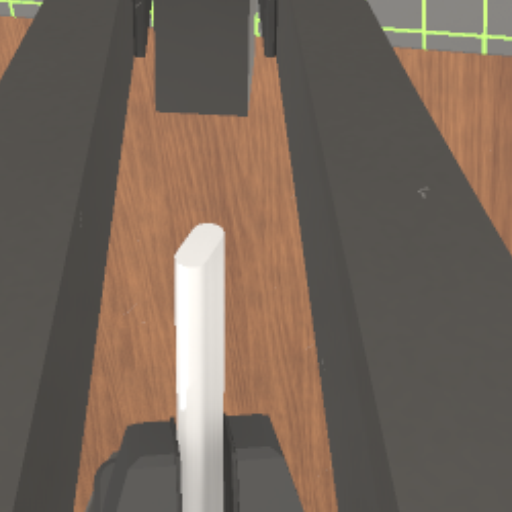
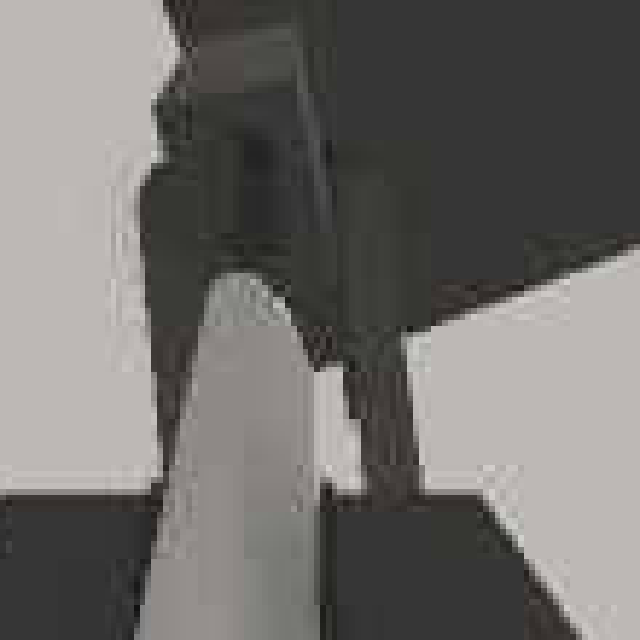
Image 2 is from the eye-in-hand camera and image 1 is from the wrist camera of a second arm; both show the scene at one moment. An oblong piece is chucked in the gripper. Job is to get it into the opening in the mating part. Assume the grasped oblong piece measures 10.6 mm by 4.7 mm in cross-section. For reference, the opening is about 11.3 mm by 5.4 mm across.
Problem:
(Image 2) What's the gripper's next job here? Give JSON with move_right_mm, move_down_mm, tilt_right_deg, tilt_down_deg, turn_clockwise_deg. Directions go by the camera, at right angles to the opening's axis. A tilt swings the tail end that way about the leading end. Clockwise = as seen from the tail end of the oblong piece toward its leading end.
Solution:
{"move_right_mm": -1.6, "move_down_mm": -5.0, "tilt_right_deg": 0, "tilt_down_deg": 0, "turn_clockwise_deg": 18}
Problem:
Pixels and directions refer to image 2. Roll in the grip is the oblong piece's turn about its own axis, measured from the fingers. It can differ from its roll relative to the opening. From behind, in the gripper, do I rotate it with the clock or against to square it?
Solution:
with
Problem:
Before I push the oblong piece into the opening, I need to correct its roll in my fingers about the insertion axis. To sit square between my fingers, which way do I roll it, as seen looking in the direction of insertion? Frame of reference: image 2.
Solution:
Clockwise
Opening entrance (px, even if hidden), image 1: [207, 82]
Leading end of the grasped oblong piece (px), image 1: [199, 244]
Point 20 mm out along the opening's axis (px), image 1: [207, 205]
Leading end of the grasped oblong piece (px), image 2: [260, 339]
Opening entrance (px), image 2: [246, 199]
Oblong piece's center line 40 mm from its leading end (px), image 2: [237, 617]
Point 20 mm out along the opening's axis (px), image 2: [238, 260]
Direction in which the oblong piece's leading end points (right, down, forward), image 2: [0.01, -0.40, 0.92]
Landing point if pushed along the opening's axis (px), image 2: [265, 256]
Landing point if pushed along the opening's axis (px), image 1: [199, 99]
